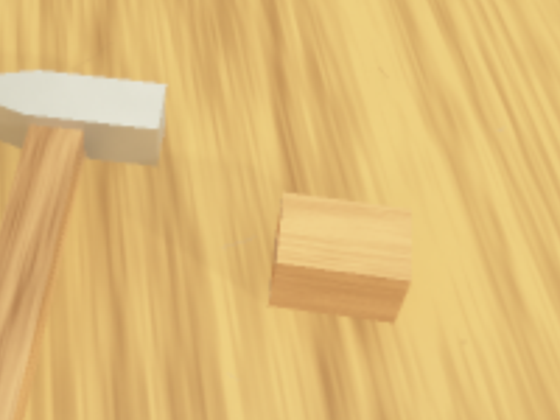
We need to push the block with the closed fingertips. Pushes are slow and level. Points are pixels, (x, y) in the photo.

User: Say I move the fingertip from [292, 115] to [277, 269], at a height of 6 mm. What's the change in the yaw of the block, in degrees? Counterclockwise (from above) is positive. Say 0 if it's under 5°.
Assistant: 66
